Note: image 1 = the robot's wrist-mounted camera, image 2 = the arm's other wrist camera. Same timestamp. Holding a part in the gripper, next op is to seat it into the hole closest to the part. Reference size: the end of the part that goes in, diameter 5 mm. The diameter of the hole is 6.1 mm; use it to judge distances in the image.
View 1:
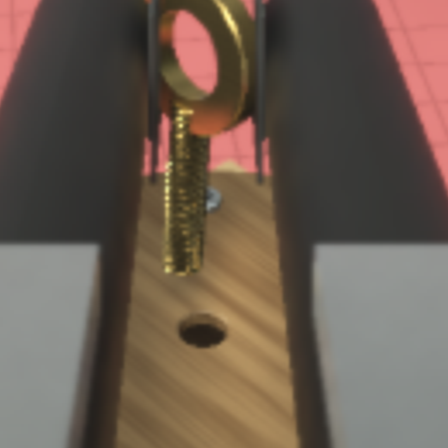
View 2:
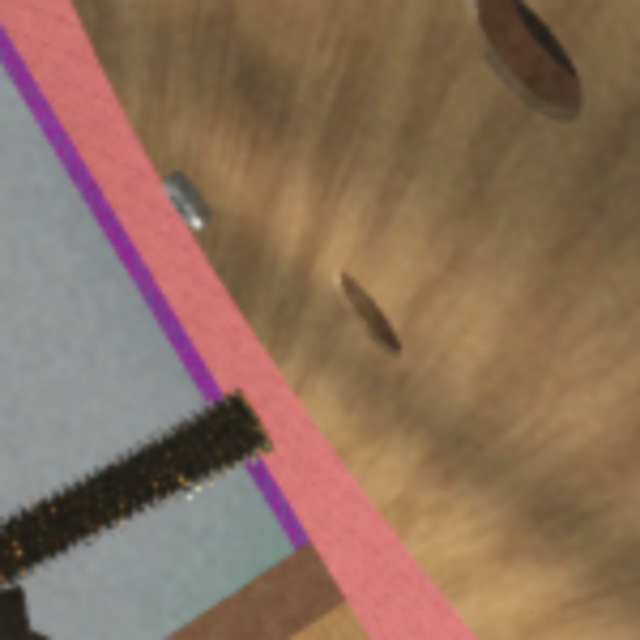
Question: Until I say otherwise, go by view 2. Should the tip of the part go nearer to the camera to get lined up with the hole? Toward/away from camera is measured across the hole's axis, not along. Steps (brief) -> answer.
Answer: View 2: leading end at (255, 418), hole at (366, 313)
View 1: leading end at (182, 265), hole at (203, 328)
Let g be the gap along the axis, d the offset away from view 2's camera, and s the offset downward in view 2
s ≈ 1.6 mm
In view 2 it looks 9.6 mm out along the axis: 0.97 g + 0.25 d = 9.6
In view 1 it looks -2.6 mm across the axis (right is positive): -0.61 d - 0.8 s = -2.6
Solving: g = 9.3 mm, d = 2.2 mm
Answer: Yes
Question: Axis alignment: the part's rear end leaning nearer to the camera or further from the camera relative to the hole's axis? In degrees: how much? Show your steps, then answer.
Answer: If it were straight, the part would be seen about 80° from end-on
It's seen about 84° from end-on
Its rear end leans 84 - 80 = 4° further from the camera, so its leading end points nearer to the camera
Answer: 4° further
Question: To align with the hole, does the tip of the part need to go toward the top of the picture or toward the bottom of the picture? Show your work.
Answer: Leading end at (255, 418), hole at (366, 313)
Gap along the axis ≈ 9.3 mm
Pushed straight in, it lands at (374, 338)
Its miss has a component of 25.4 px toward the bottom of the picture
Scale that way ≈ 16.08 px/mm
Offset = 25.4 / 16.08 = 1.6 mm
Answer: Up
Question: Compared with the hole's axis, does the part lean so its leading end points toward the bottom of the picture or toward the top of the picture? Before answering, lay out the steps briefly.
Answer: Leading end at (255, 418)
10 mm back along its center line: (119, 490)
If it were straight, that would be at (128, 504)
The difference has a component of 16.1 px toward the top of the picture
At about 15.92 px/mm, that's 16.1 / 15.92 = 1.0 mm
Its rear end leans asin(1.0 / 10) = 6° that way, so its leading end points toward the bottom of the picture
Answer: Down
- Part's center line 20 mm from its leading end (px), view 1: (191, 119)
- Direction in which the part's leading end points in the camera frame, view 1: [-0.05, 0.90, 0.44]
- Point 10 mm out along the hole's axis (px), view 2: (237, 400)
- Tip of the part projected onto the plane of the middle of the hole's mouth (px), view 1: (182, 323)
